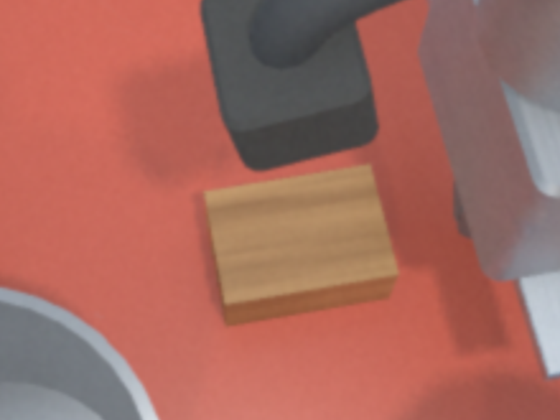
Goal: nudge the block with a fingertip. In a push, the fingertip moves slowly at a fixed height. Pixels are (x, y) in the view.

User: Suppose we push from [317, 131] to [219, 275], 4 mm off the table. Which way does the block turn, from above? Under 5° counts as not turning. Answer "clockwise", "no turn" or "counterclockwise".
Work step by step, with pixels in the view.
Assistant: In the view, it goes mostly down.
The center of mass is at [297, 245]. Projected to the push's height, it's at [296, 253].
The push's line passes left of the center of mass.
Pushing down, left of the center of mass, turns it counterclockwise.
Answer: counterclockwise
